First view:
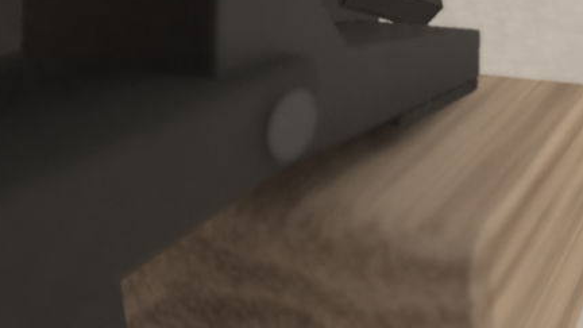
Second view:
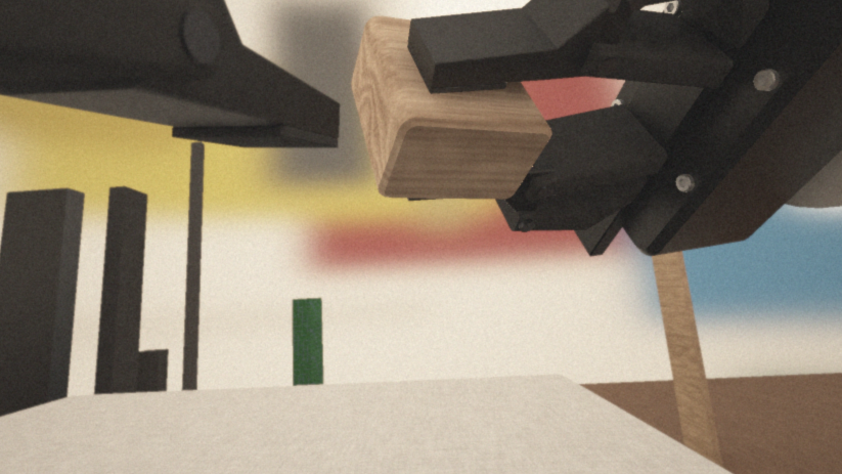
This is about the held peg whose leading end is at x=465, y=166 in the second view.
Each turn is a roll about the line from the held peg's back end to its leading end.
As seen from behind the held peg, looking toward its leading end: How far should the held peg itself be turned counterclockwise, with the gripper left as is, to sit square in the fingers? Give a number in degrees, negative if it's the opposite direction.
-8.9
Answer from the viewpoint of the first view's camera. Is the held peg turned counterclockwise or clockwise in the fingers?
Counterclockwise
